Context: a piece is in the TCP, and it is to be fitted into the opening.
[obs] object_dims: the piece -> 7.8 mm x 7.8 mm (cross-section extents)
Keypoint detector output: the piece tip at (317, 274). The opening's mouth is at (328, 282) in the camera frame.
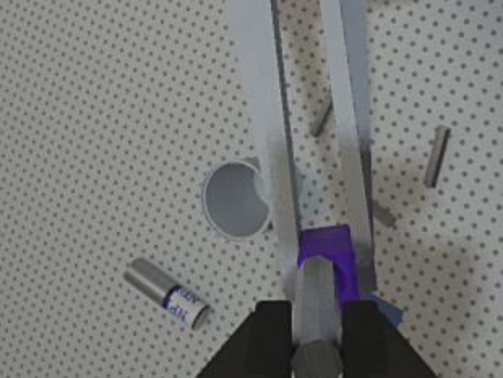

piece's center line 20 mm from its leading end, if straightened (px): (315, 311)
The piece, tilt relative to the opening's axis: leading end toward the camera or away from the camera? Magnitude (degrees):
3° toward
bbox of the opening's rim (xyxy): [310, 263, 346, 301]
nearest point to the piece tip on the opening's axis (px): (328, 300)
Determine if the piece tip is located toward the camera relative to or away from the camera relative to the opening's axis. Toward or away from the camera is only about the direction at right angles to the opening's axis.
toward
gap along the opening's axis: 0.0111 m
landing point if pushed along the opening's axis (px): (317, 258)
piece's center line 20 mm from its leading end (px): (316, 316)
